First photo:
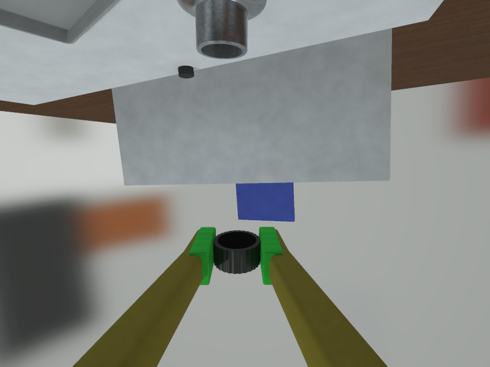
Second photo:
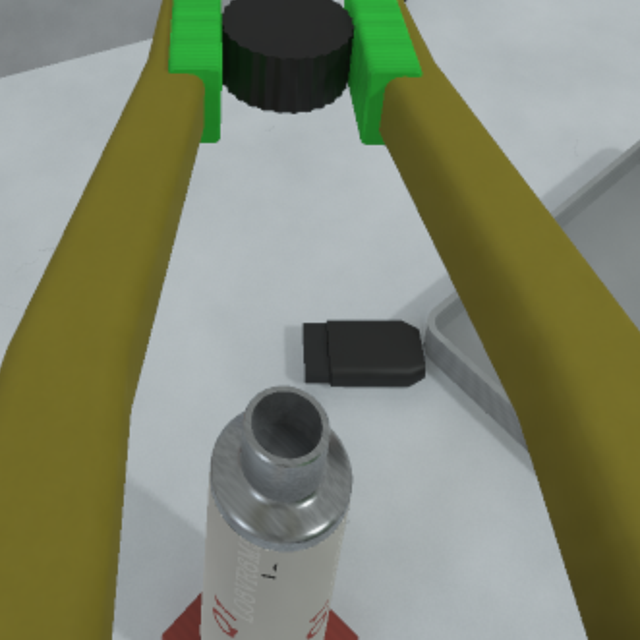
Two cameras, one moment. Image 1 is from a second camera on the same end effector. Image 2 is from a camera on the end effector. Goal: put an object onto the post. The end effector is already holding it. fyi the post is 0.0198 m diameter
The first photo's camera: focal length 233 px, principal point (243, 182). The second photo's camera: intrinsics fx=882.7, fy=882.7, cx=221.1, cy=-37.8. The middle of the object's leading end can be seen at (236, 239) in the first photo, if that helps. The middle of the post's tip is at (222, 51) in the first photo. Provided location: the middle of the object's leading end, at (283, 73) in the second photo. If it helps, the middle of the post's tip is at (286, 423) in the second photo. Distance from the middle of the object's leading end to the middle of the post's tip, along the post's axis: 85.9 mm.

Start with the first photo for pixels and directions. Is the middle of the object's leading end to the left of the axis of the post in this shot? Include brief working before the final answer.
Leading end at (236, 239), post at (222, 51)
Gap along the axis ≈ 85.9 mm
Pushed straight on, it lands at (238, 63)
Its miss has a component of 16.4 px to the right
Scale that way ≈ 2.39 px/mm
Offset = 16.4 / 2.39 = 6.9 mm
Answer: no
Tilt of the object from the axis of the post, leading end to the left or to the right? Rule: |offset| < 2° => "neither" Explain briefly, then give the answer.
Leading end at (236, 239)
10 mm back along its center line: (237, 257)
If it were straight, that would be at (236, 257)
The difference has a component of 0.3 px to the right
At about 1.87 px/mm, that's 0.3 / 1.87 = 0.2 mm
Its rear end leans asin(0.2 / 10) = 1° that way, so its leading end points to the left
Answer: neither
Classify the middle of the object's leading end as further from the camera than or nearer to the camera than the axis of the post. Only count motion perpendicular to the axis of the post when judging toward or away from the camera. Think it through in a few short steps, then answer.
The first photo: leading end at (236, 239), post at (222, 51)
The second photo: leading end at (283, 73), post at (286, 423)
Let g be the gap along the axis, d the offset away from the first photo's camera, and s the offset to the right in the first photo
s ≈ 6.9 mm
In the first photo it looks 86.2 mm out along the axis: 0.95 g + 0.3 d - 0.01 s = 86.2
In the second photo it looks 59.4 mm out along the axis: 0.56 g + 0.82 d - 0.11 s = 59.4
Solving: g = 86.2 mm, d = 14.5 mm
Answer: further
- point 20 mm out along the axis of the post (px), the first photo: (222, 105)
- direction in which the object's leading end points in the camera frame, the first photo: [0.00, -0.98, -0.20]
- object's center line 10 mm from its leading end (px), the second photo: (286, 29)
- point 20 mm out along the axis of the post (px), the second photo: (293, 365)
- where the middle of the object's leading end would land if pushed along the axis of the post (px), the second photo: (256, 364)
